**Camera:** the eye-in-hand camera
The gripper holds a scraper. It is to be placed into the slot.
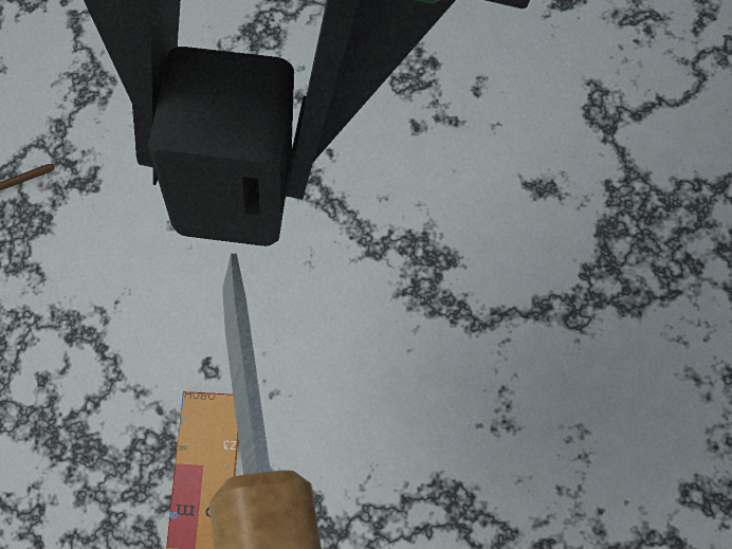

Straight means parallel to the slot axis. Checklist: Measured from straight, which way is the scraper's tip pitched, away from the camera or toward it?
The tip is pitched 4° away from the camera.

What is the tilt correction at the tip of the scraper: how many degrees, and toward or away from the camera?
4° toward the camera

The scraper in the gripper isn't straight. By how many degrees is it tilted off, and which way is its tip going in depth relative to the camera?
4°, tip away from the camera

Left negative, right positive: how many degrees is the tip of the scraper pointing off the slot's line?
-16°

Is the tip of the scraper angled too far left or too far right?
Too far left

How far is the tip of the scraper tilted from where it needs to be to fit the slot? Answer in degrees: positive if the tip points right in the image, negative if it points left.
-16°

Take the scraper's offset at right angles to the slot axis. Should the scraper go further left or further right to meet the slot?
right

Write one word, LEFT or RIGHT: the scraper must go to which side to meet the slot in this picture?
RIGHT

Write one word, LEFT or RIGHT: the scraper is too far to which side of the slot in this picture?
LEFT

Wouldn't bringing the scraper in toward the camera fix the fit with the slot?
No

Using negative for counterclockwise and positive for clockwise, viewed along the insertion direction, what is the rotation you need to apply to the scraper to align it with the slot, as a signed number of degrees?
-11°

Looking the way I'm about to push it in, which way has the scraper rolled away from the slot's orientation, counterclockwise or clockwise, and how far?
Clockwise, 11°.
